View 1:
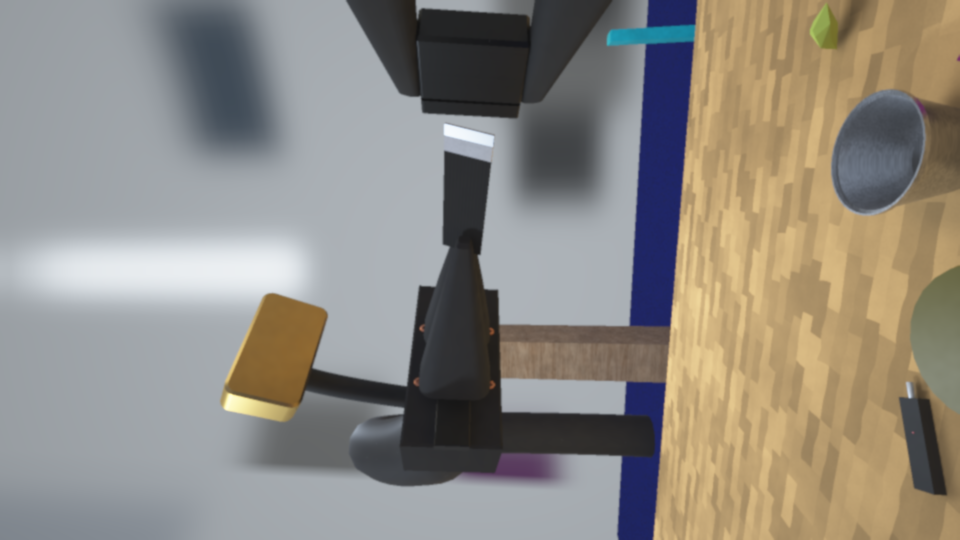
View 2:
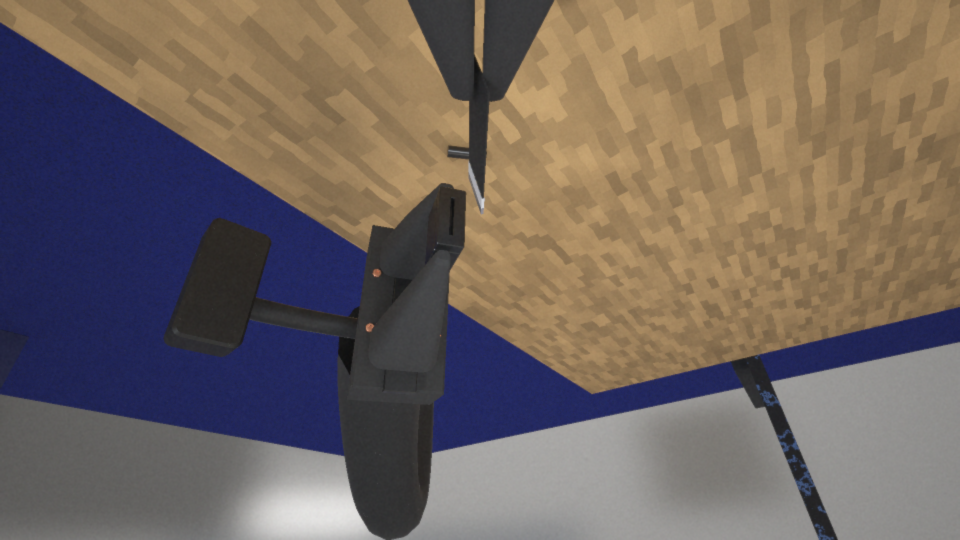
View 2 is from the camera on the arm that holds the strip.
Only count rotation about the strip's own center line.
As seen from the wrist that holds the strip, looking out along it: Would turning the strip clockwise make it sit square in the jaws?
yes
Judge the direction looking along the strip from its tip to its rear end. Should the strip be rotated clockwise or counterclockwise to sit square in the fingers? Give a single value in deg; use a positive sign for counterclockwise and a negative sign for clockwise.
+17
